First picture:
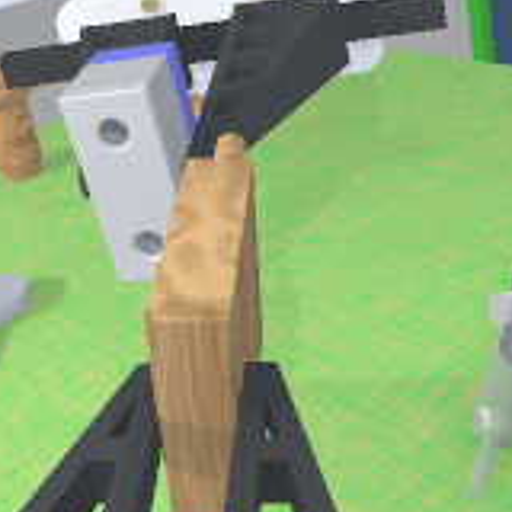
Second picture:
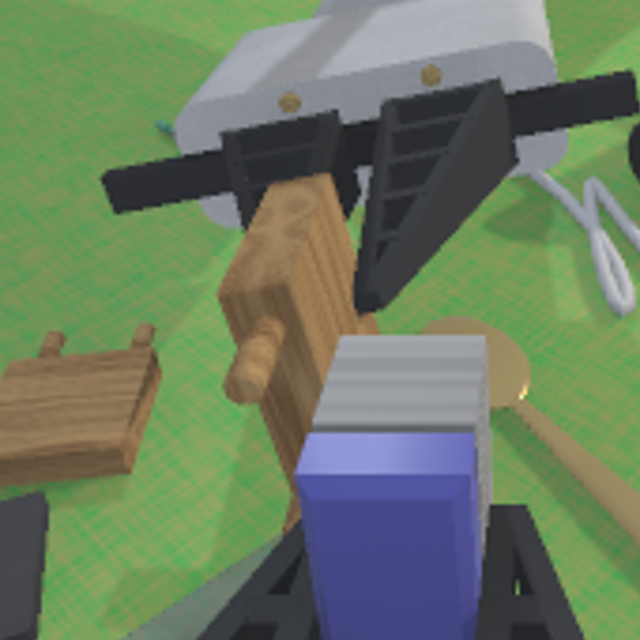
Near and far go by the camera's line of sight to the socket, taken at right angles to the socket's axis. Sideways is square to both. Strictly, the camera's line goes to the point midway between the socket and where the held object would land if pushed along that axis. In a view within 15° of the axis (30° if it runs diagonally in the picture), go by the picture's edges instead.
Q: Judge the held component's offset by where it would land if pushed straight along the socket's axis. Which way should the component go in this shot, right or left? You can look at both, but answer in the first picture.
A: It should go left.
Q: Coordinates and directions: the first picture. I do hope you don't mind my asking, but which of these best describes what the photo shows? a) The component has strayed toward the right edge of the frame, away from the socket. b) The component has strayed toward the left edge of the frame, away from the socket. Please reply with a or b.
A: a
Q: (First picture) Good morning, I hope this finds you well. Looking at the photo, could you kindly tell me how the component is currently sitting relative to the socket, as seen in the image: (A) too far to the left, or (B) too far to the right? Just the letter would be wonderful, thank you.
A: B
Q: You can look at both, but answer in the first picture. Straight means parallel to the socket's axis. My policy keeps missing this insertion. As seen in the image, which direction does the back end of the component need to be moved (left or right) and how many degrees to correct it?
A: Left, 5 degrees
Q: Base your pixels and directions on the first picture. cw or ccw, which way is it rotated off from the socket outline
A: cw
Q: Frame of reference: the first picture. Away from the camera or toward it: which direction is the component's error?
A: Toward the camera.
